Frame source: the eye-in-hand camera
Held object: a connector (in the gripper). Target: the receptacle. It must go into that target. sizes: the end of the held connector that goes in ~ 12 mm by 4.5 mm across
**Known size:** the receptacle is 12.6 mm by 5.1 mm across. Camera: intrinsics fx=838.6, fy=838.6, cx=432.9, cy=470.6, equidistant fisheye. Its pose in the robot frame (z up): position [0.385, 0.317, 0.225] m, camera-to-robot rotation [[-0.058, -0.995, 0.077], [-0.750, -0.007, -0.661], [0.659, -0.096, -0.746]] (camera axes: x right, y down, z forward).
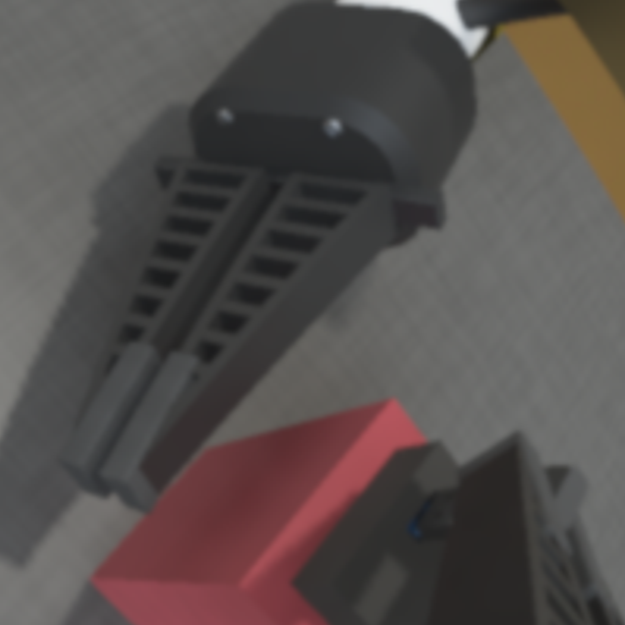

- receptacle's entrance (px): [427, 516]
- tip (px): [432, 515]
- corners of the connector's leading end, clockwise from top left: [438, 489], [450, 502], [426, 542], [414, 528]
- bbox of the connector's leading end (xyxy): [414, 489, 450, 542]
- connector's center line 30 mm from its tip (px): [534, 502]
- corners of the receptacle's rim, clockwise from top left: [435, 489], [447, 504], [419, 544], [406, 528]
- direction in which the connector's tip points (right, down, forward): [-0.67, 0.12, 0.73]
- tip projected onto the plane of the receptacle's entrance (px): [424, 516]
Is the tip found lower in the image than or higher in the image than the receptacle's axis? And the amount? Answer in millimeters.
0 mm
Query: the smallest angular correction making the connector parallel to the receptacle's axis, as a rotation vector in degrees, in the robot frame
[-1, -2, 0]
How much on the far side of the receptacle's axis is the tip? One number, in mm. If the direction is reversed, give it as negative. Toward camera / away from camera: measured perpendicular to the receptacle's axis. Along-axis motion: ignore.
-1
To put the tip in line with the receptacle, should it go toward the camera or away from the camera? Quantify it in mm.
away, 1 mm
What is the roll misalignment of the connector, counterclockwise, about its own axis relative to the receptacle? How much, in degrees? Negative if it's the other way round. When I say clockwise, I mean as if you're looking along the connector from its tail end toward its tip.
2
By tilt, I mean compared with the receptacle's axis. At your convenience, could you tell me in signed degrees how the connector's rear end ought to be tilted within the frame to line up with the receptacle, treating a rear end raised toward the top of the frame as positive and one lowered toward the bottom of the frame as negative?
-2°
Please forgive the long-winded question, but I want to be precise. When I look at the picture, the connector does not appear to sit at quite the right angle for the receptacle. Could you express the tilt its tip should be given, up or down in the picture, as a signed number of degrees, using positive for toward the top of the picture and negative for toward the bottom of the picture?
+2°
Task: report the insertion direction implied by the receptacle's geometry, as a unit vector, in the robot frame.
[0.00, 0.00, -1.00]
